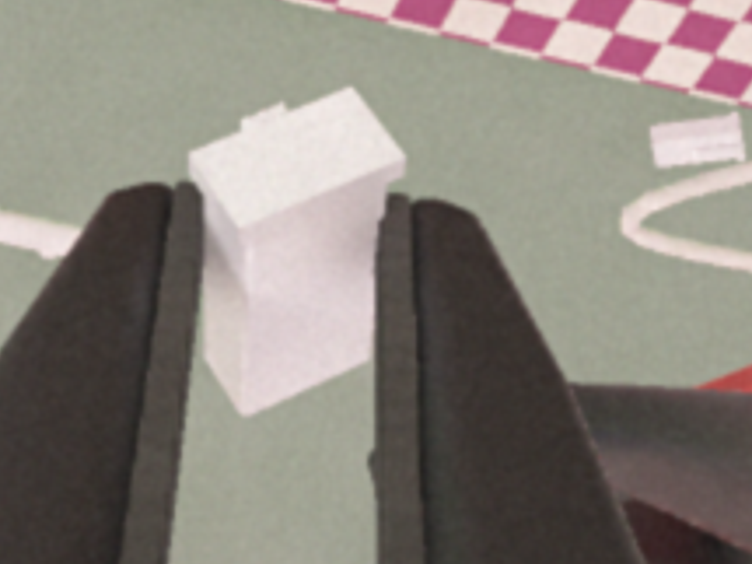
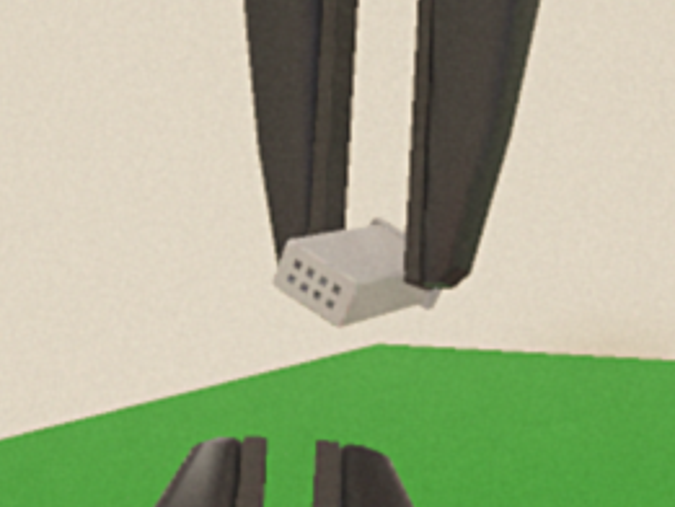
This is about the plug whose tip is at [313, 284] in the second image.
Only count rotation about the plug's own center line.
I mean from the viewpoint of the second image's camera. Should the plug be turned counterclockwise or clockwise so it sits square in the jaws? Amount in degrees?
32° counterclockwise

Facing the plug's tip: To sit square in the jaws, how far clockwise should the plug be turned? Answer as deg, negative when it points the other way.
-32

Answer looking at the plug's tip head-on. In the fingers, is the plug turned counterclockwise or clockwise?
Clockwise
